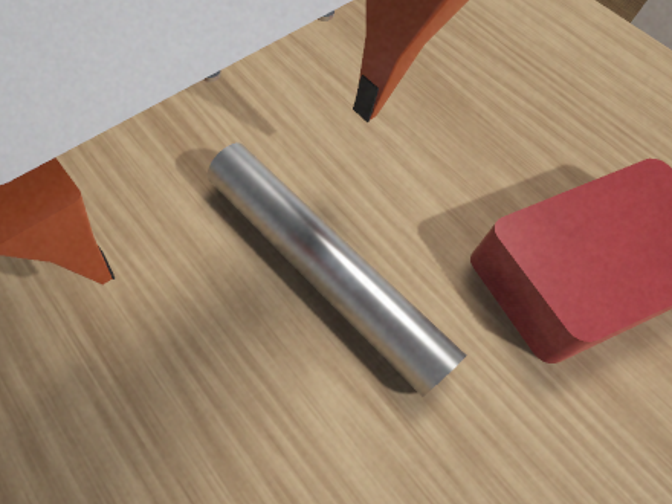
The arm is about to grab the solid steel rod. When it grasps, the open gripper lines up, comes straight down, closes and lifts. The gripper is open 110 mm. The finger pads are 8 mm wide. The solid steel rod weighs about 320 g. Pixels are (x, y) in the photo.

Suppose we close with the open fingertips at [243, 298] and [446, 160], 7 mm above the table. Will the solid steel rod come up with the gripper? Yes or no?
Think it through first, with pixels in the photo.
Way in: clear.
The fingers overlap it by 14 mm from their tips.
Width at the pads: 21 mm
Once gripped, the pads press on it head-on.
Weight: about 320 g
Center of mass: [324, 259], 7 mm horizontally from the middle of where it's gripped
The pads can hold that.
Answer: Yes
